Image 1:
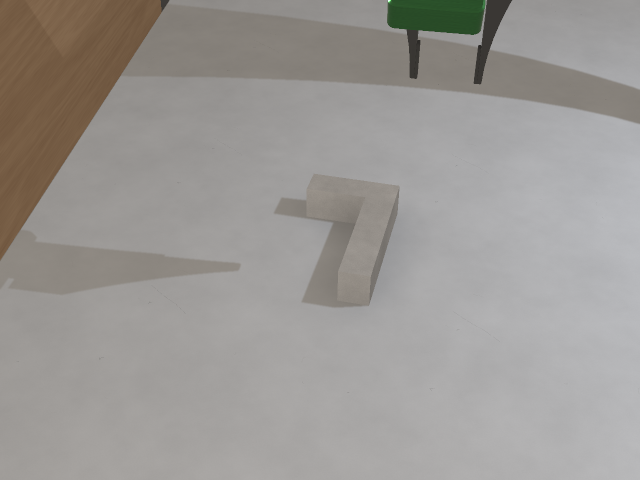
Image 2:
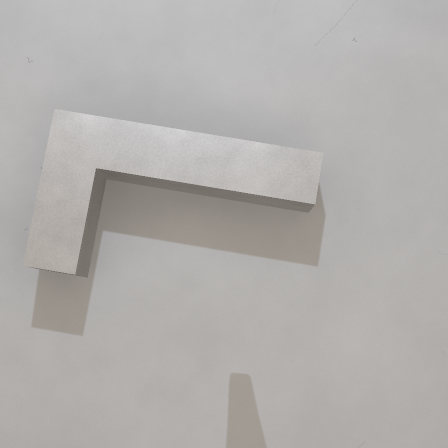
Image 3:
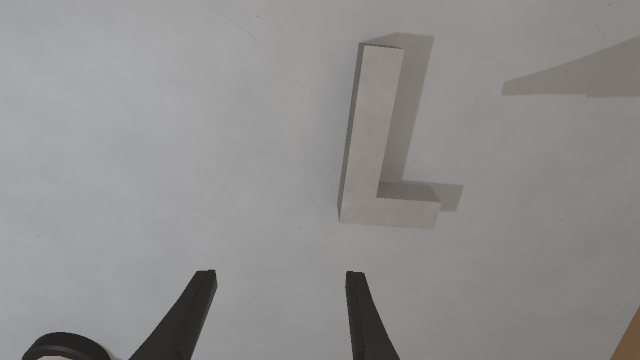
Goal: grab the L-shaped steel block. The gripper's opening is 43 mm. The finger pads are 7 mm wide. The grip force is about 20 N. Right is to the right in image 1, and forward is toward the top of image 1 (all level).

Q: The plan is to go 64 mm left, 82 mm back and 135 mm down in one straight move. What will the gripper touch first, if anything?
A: Nothing
